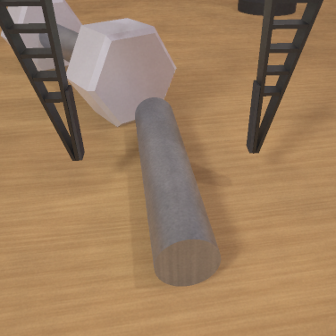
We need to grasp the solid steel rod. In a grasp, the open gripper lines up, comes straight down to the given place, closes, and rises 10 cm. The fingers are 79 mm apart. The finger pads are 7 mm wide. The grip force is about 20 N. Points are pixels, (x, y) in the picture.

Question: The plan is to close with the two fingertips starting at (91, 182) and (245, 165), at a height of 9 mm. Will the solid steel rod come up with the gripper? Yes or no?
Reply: Yes
